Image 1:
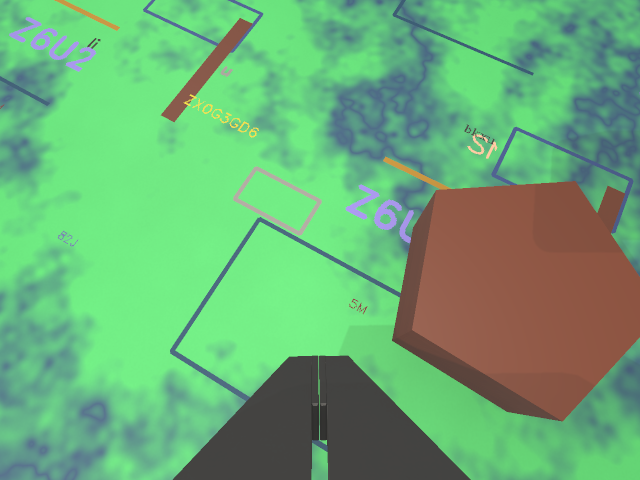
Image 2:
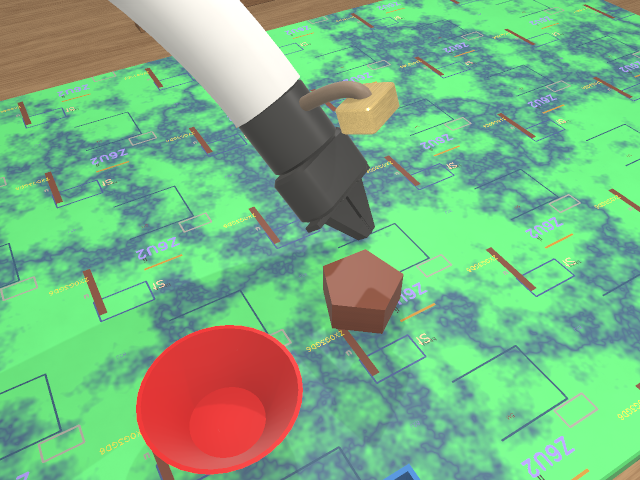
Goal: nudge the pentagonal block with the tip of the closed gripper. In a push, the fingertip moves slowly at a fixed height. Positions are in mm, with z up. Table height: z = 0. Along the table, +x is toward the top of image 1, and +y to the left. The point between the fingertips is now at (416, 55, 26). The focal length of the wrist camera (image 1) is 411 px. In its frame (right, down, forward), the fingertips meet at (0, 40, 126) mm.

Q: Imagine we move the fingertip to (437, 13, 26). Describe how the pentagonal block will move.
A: It slides along with almost no turn.

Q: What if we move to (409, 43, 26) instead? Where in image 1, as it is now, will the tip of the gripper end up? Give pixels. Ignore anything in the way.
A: (359, 397)

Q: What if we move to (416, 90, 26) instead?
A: (203, 371)

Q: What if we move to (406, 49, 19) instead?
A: (338, 406)

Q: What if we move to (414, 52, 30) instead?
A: (328, 377)
